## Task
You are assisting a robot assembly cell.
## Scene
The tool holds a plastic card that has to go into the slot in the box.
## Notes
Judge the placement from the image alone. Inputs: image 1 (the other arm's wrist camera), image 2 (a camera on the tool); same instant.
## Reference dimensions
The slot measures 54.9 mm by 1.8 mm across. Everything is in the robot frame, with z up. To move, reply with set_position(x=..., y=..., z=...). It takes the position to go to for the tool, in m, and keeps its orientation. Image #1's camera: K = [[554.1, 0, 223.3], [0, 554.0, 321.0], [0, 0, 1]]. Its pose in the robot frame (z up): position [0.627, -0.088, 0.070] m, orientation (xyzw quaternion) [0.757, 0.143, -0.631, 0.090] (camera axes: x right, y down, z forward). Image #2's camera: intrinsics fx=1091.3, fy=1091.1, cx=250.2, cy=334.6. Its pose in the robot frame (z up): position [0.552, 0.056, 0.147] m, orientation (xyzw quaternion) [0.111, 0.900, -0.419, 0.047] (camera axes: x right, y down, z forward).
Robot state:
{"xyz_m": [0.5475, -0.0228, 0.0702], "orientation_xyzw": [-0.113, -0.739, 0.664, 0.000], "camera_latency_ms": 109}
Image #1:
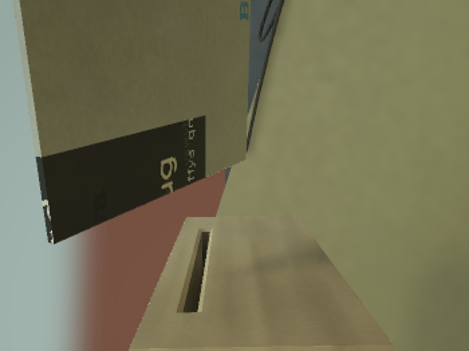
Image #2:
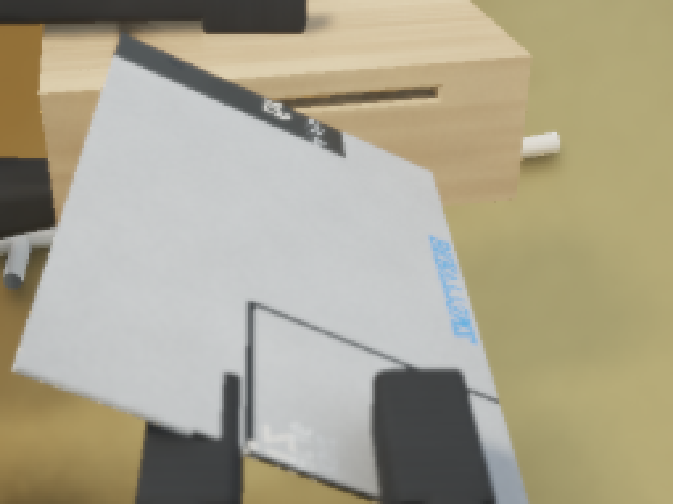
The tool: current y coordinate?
-0.0228 m
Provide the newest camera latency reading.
109 ms
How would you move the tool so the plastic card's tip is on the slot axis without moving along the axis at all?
set_position(x=0.5468, y=-0.0223, z=0.0659)
